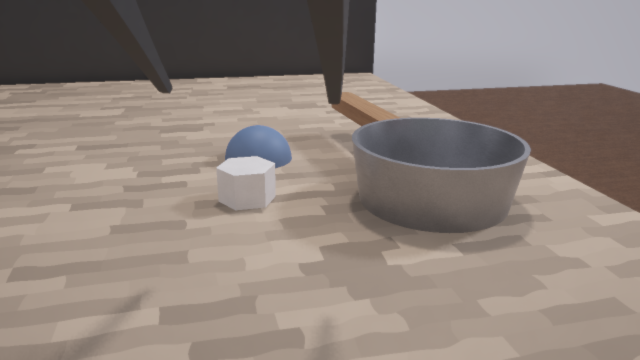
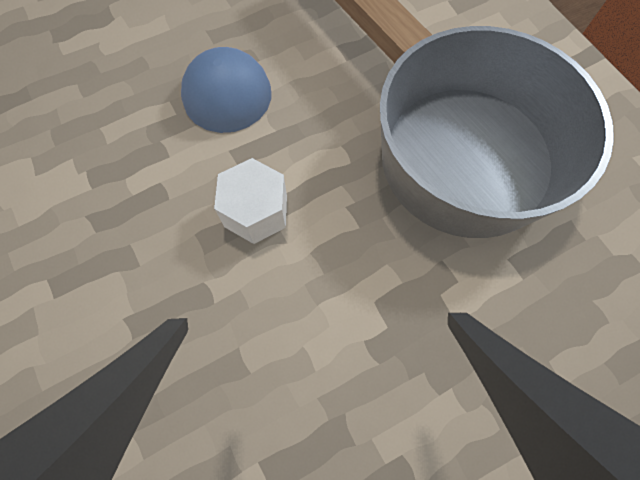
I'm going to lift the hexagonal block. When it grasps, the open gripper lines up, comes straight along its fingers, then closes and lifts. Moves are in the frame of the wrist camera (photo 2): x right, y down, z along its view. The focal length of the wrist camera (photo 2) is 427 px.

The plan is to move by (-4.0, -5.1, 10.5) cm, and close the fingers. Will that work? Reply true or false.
true
